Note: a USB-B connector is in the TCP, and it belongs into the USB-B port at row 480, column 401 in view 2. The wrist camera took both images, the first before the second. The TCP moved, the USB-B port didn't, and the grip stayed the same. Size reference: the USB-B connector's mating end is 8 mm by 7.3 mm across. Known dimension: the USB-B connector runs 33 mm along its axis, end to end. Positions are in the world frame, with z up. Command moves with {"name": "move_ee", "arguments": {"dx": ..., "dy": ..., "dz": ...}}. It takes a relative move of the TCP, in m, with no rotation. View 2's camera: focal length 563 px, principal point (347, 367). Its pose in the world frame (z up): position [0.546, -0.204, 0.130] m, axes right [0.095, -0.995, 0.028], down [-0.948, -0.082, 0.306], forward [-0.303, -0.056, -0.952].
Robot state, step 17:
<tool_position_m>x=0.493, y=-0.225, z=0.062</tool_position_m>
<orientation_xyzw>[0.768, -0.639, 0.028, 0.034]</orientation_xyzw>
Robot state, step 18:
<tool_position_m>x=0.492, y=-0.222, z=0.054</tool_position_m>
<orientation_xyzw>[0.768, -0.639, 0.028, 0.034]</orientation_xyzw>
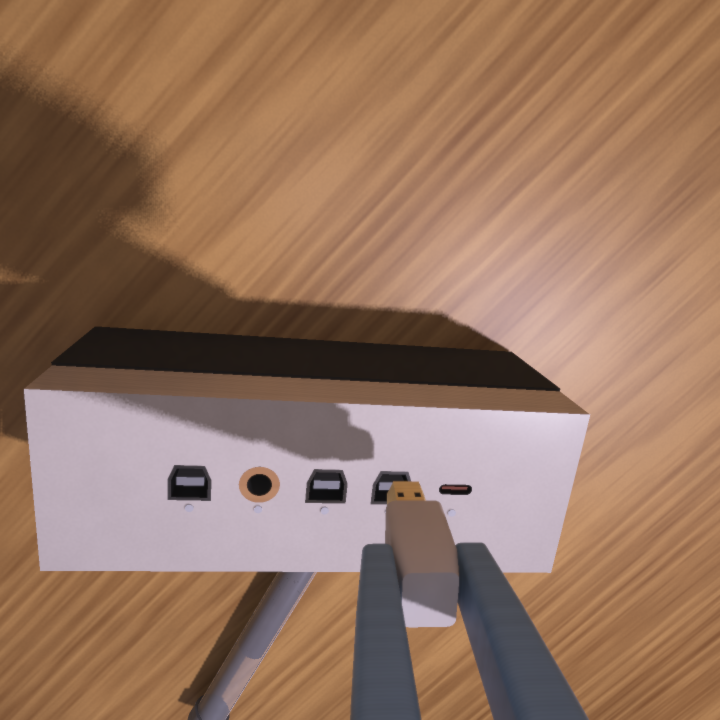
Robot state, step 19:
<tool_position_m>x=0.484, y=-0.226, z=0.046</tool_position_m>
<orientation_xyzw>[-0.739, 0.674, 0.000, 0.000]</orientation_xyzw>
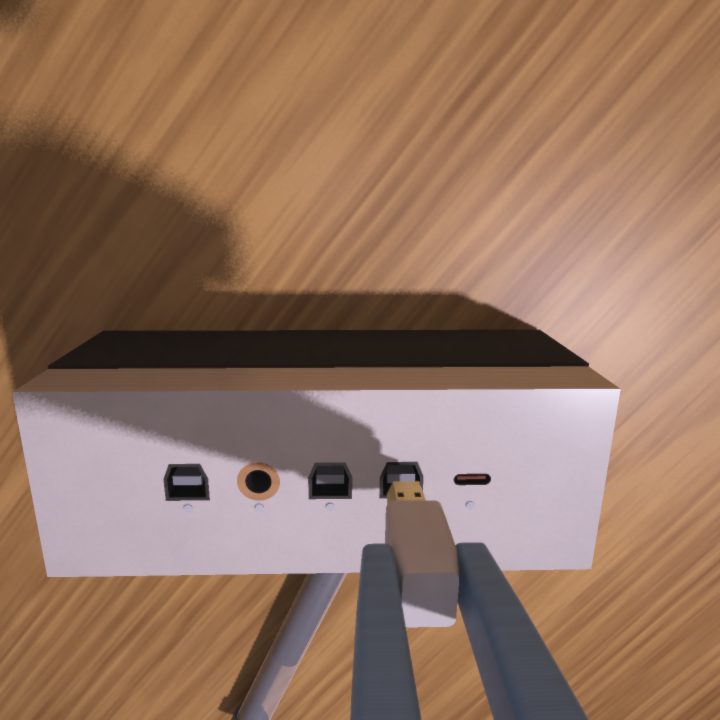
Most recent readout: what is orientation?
[-0.739, 0.674, 0.000, 0.000]
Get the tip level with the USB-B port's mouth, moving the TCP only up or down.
{"name": "move_ee", "arguments": {"dx": 0.000, "dy": 0.000, "dz": -0.007}}
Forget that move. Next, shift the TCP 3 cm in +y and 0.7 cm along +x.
{"name": "move_ee", "arguments": {"dx": 0.007, "dy": 0.030, "dz": 0.000}}
